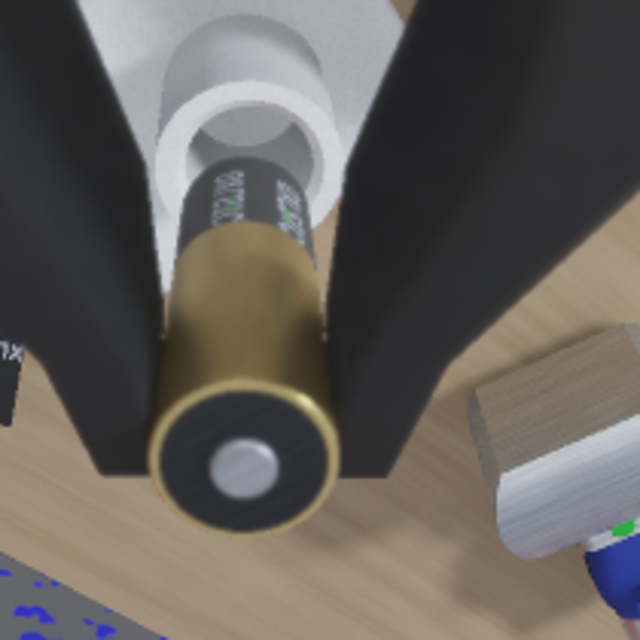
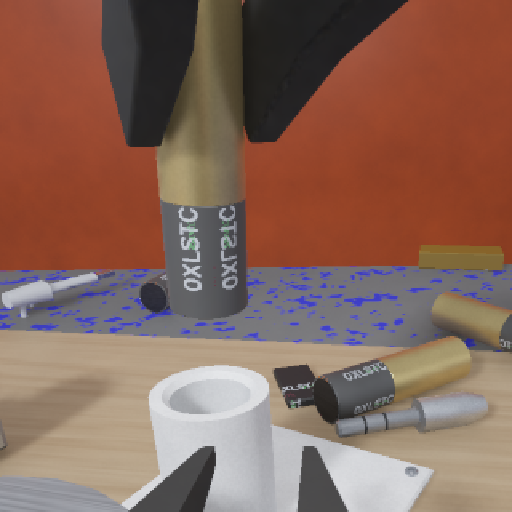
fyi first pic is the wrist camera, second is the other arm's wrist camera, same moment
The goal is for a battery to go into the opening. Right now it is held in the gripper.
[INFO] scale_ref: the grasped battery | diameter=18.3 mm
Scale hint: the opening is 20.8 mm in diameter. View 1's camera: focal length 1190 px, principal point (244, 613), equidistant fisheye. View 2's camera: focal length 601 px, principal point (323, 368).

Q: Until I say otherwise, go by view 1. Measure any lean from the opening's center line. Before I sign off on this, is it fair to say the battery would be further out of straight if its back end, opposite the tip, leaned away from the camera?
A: No

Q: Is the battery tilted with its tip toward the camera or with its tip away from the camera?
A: It's tilted 4° with its tip away from the camera.

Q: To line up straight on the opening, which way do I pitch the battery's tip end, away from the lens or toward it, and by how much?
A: Toward the lens, 4°

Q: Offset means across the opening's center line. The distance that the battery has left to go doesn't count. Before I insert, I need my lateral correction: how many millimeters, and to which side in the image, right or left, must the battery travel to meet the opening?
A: 1.1 mm, right

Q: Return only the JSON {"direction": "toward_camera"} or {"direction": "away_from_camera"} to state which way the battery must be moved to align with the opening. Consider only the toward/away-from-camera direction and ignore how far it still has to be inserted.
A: {"direction": "away_from_camera"}

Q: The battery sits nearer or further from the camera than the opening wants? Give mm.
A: Nearer, 3.1 mm.

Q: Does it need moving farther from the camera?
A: Yes.
